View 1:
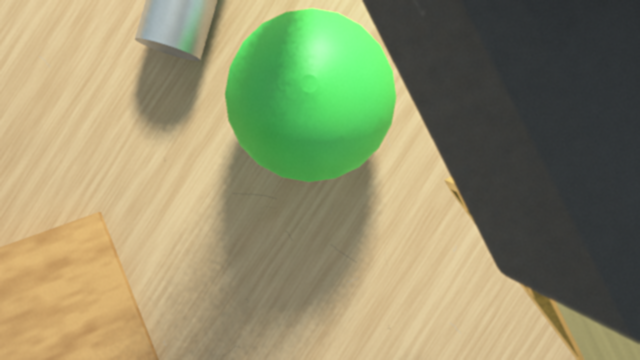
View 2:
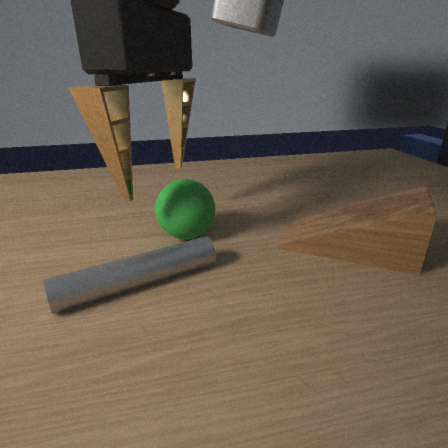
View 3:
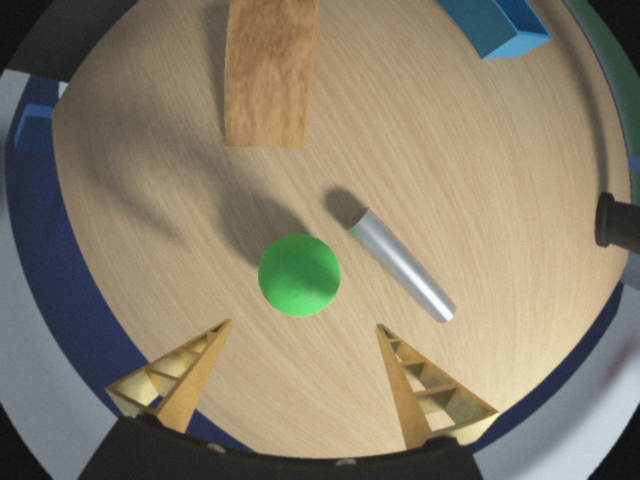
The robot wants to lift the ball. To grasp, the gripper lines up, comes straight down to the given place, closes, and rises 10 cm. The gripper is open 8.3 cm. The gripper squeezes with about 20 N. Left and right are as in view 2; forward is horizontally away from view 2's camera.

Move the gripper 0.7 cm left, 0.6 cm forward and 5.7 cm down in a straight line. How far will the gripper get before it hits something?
About 5.0 cm
